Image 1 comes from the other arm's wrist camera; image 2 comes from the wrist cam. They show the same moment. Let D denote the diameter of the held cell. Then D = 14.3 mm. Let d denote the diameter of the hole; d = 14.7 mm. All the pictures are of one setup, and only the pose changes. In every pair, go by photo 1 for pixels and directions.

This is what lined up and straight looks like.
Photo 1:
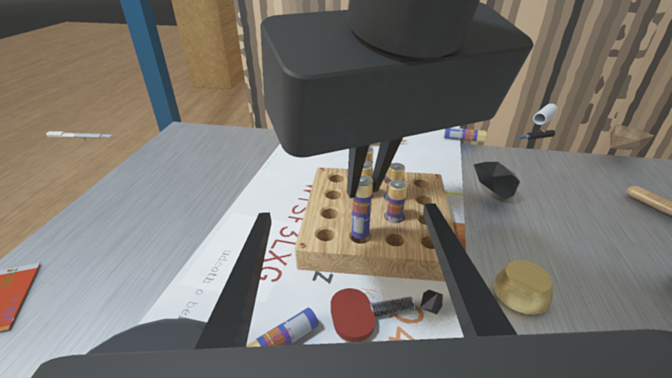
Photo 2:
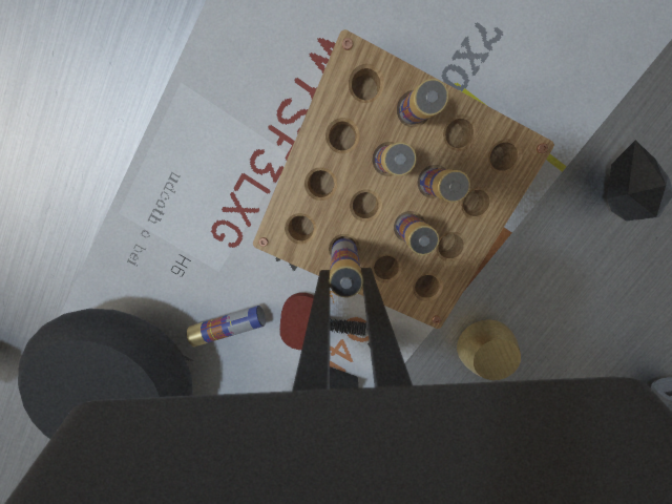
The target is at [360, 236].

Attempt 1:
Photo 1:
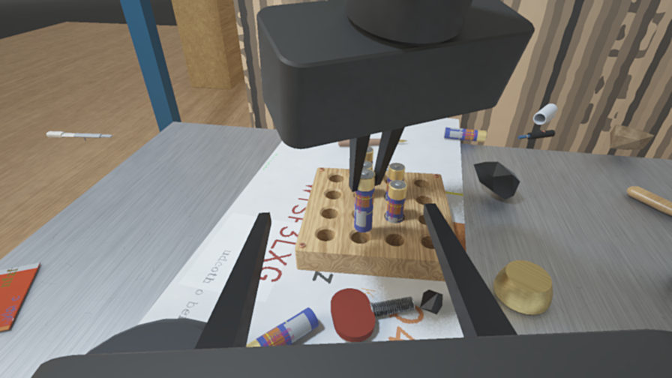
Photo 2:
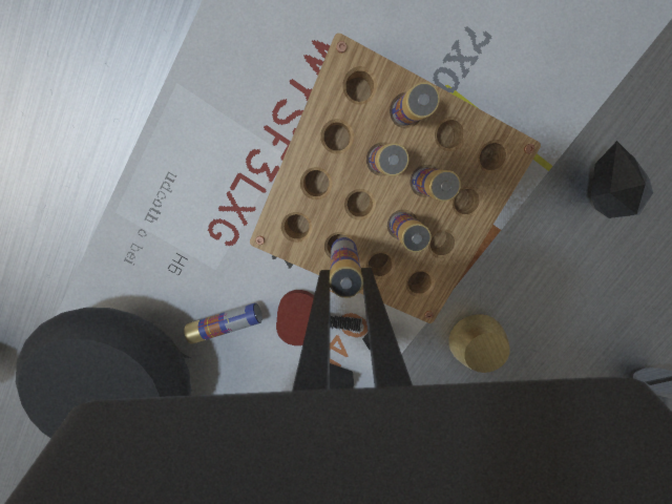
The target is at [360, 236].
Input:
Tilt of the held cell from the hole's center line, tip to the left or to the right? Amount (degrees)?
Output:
right, 1°
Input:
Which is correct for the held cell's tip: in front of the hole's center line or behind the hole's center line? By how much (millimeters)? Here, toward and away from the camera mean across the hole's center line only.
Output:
behind, 2 mm
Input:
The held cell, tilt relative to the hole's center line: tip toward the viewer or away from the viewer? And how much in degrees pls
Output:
away, 1°
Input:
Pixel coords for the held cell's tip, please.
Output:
[363, 226]
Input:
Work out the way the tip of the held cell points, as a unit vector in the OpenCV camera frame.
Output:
[0.01, 0.81, 0.59]

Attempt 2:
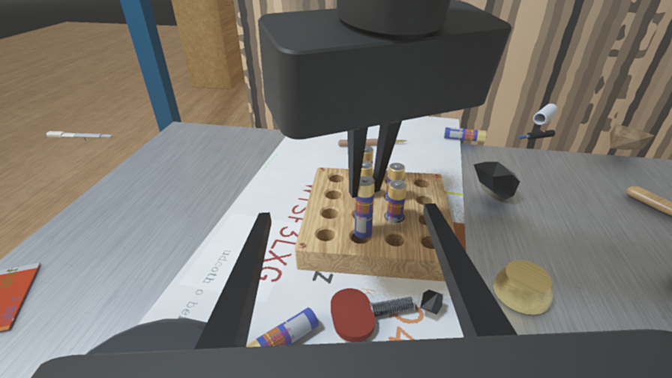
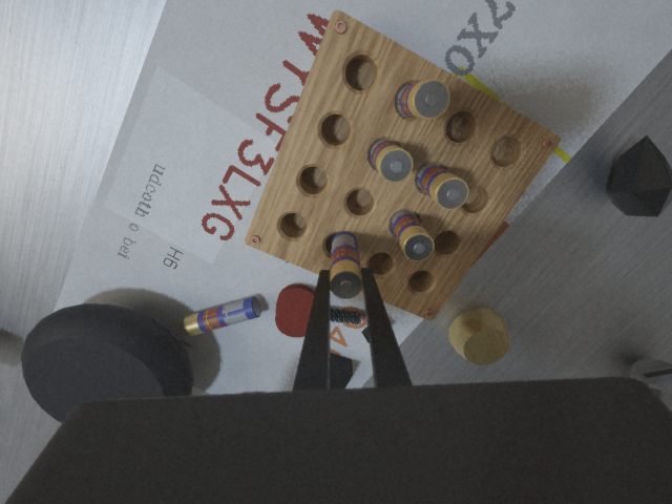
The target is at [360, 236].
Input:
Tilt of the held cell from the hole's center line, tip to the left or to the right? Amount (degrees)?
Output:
right, 1°
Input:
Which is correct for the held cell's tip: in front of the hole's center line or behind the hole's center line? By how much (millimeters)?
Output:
behind, 4 mm
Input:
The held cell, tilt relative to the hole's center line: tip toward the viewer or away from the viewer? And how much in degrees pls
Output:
toward, 1°
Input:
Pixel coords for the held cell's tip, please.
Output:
[363, 232]
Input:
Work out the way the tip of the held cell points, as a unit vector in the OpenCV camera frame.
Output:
[0.02, 0.83, 0.56]

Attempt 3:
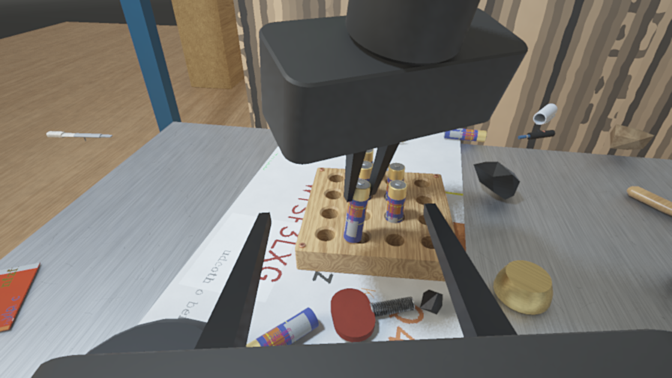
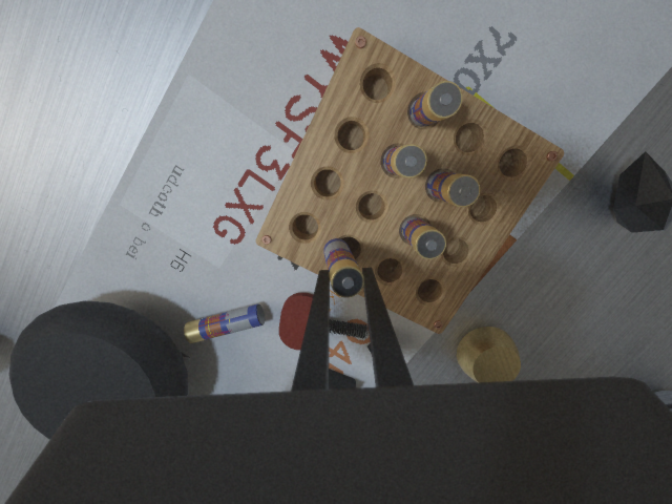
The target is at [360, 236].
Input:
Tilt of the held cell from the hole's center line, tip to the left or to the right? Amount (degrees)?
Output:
left, 6°
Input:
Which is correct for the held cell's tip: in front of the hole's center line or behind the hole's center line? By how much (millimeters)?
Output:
in front, 3 mm
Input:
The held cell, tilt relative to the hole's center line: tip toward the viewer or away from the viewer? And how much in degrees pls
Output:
toward, 2°
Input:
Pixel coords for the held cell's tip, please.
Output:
[352, 237]
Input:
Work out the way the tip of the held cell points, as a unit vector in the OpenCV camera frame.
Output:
[-0.10, 0.84, 0.54]

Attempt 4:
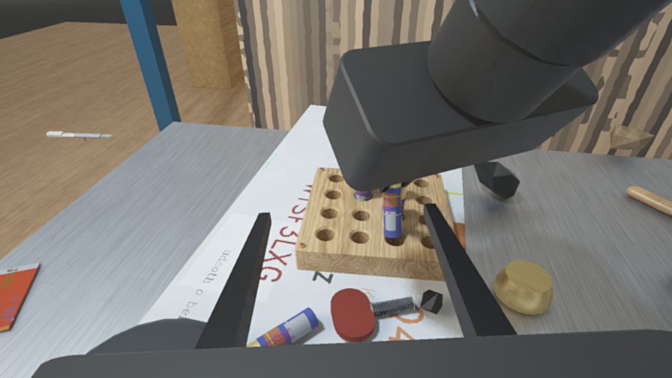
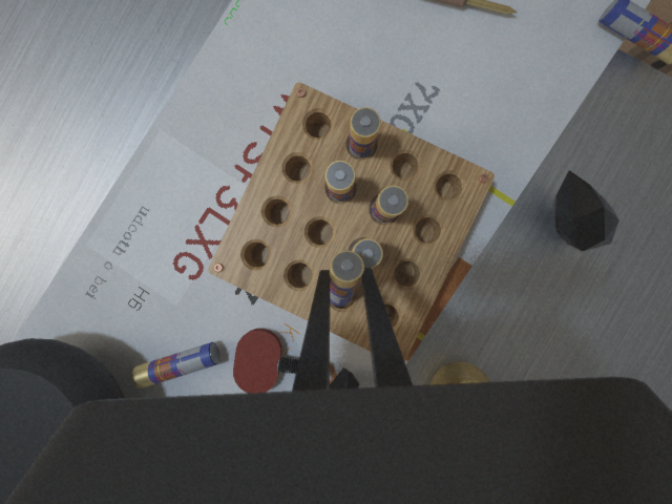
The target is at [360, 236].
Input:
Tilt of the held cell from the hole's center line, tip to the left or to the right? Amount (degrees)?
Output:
right, 6°
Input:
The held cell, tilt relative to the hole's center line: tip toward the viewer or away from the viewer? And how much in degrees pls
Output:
toward, 21°
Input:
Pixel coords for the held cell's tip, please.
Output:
[392, 234]
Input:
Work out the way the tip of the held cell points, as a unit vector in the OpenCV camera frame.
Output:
[0.05, 0.97, 0.24]
